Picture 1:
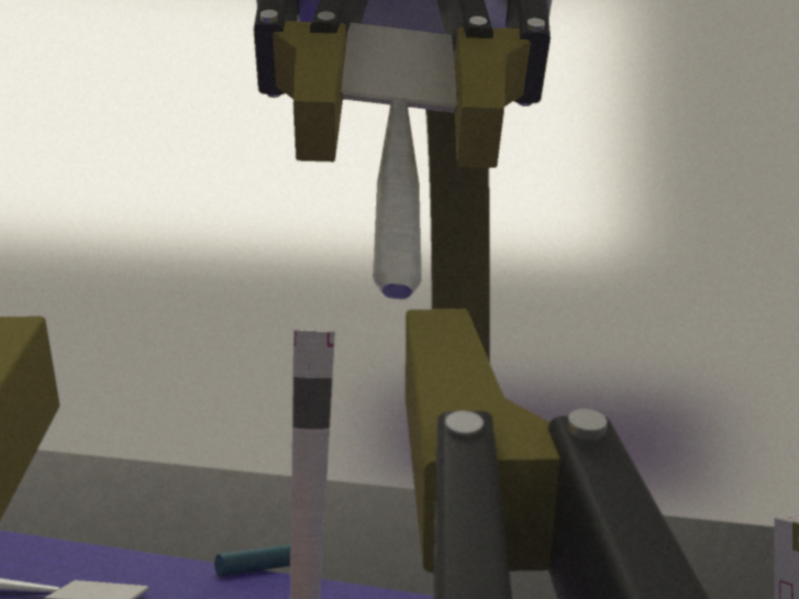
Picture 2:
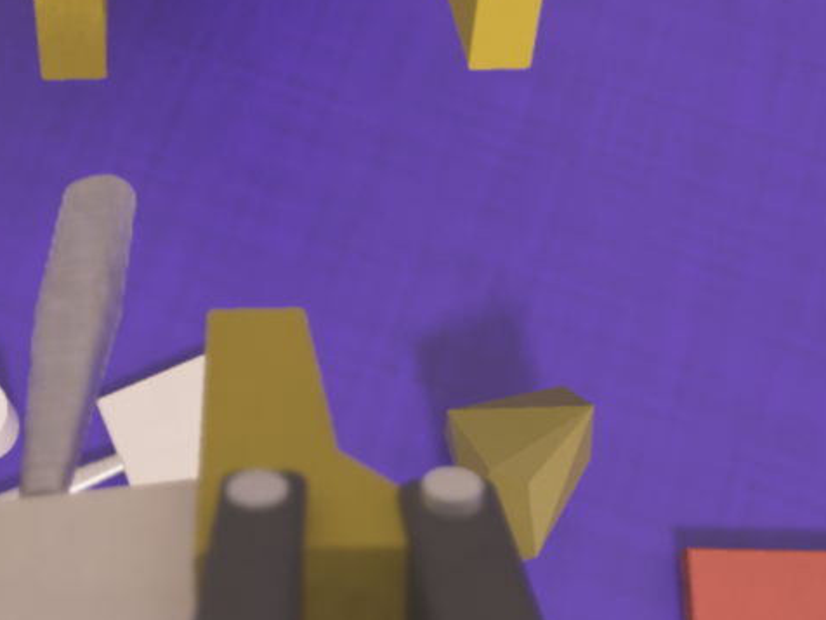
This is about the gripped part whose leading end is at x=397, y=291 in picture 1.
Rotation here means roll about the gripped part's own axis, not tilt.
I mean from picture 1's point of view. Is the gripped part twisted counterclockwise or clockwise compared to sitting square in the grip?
clockwise
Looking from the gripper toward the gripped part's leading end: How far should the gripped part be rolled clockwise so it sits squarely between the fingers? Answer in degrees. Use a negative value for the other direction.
6.1
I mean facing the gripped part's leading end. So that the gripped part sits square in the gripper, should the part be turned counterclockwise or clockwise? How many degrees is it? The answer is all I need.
6.1 degrees counterclockwise
